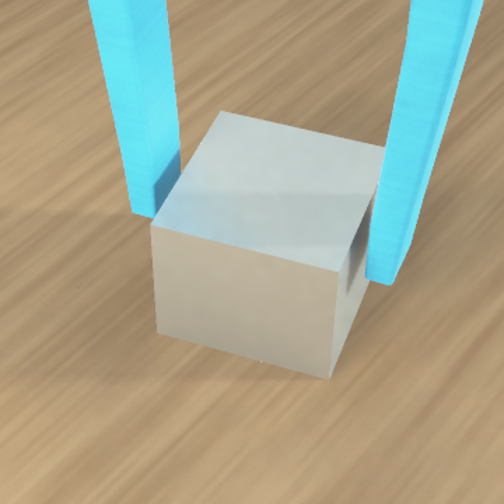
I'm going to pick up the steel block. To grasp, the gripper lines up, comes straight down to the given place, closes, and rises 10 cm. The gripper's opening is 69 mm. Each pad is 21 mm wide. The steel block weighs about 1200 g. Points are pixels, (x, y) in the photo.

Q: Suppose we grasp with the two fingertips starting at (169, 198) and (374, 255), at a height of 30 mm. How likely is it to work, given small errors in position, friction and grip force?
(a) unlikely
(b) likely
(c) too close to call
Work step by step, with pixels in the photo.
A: Way in: clear.
The fingers overlap it by 17 mm from their tips.
Width at the pads: 58 mm
Once gripped, the pads press on it head-on.
Weight: about 1200 g
Center of mass: (273, 241), 1 mm horizontally from the middle of where it's gripped
The pads can hold that.
Answer: b
